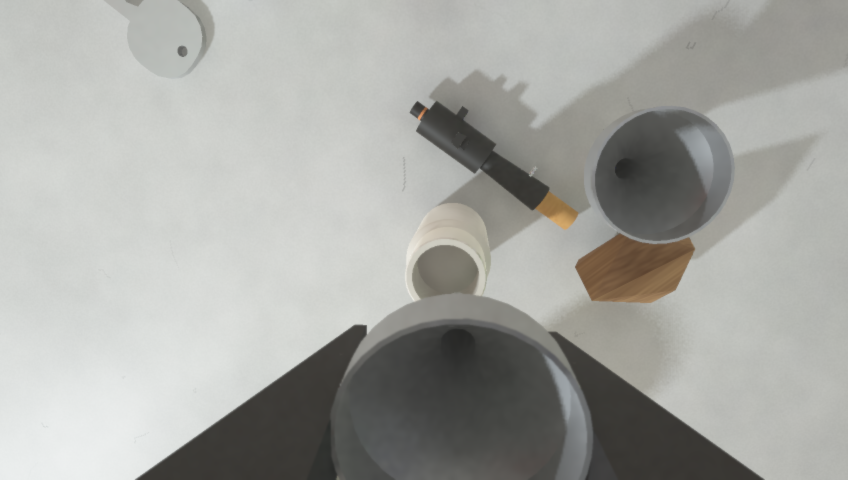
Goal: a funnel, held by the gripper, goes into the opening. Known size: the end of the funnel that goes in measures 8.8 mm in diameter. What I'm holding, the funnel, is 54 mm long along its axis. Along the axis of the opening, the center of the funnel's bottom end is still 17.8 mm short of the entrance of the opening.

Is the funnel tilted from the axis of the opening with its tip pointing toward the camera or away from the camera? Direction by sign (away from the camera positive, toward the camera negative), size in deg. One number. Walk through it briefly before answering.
If it were straight, the funnel would be seen about 19° from end-on
It's seen about 20° from end-on
Its back end leans 20 - 19 = 1° away from the camera, so its tip points toward the camera
Answer: -1

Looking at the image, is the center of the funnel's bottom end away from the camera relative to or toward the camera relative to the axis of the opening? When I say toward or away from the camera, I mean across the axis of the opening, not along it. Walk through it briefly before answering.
Tip at [457, 306], opening at [445, 277]
Gap along the axis ≈ 17.8 mm
Pushed straight in, it lands at [458, 285]
Its miss has a component of 5.8 px away from the camera
Scale that way ≈ 3.51 px/mm
Offset = 5.8 / 3.51 = 1.7 mm
Answer: Away

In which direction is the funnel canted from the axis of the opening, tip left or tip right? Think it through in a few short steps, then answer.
Tip at [457, 306]
50 mm back along its center line: [458, 425]
If it were straight, that would be at [449, 417]
The difference has a component of 10.2 px right
At about 6.93 px/mm, that's 10.2 / 6.93 = 1.5 mm
Its back end leans asin(1.5 / 50) = 2° that way, so its tip points left
Answer: Left

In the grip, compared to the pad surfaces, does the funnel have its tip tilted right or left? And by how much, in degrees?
Right, 1 deg
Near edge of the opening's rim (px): [449, 245]
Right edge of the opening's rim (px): [479, 282]
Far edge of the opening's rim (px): [441, 309]
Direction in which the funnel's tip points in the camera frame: [0.06, -0.22, 0.97]
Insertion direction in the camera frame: [0.09, -0.20, 0.98]
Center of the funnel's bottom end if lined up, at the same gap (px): [442, 297]
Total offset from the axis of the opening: 4.2 mm
